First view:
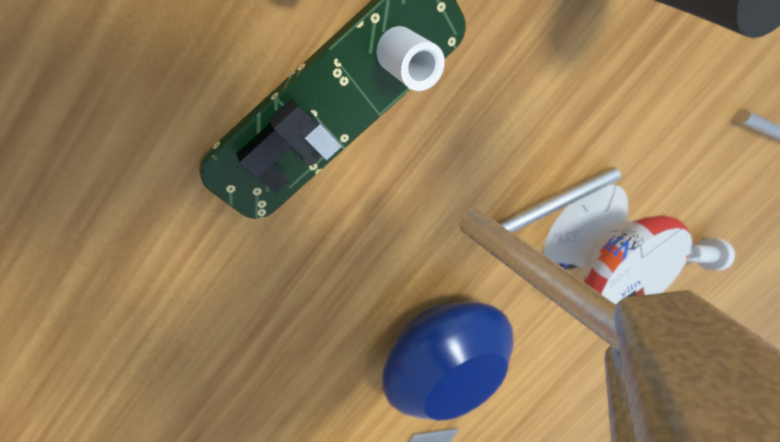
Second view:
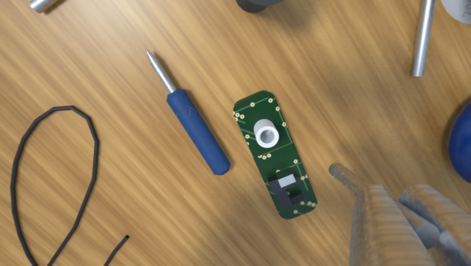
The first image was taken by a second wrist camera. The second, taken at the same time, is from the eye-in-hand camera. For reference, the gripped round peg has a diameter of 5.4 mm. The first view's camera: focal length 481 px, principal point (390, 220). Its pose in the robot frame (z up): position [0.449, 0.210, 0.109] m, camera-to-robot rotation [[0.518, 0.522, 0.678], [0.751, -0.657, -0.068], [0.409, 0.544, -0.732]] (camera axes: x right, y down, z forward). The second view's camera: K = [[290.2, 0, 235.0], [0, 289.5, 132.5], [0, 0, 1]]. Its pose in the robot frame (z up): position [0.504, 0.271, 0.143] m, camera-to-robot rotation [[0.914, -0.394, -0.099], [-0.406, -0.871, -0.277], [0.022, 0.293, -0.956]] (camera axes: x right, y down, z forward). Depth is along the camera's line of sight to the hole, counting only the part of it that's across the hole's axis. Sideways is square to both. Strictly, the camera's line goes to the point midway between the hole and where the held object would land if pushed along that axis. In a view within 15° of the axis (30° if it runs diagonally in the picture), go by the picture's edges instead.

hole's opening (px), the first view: (423, 67)
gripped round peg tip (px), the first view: (470, 220)
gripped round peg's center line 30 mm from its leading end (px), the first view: (598, 314)
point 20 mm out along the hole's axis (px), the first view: (475, 102)
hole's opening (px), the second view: (267, 137)
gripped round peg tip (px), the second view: (336, 169)
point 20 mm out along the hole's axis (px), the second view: (274, 153)
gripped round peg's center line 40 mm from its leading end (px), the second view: (398, 216)
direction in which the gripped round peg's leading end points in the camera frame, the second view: [-0.02, -0.14, 0.99]
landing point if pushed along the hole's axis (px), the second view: (317, 147)
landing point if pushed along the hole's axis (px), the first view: (416, 165)
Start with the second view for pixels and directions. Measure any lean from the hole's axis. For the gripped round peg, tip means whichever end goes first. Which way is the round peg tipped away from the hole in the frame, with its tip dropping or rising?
dropping
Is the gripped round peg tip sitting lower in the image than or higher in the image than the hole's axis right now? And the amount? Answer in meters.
lower, 0.005 m
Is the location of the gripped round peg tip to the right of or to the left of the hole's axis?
right
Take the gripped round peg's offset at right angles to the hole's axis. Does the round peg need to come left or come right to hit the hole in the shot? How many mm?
Left, 22 mm
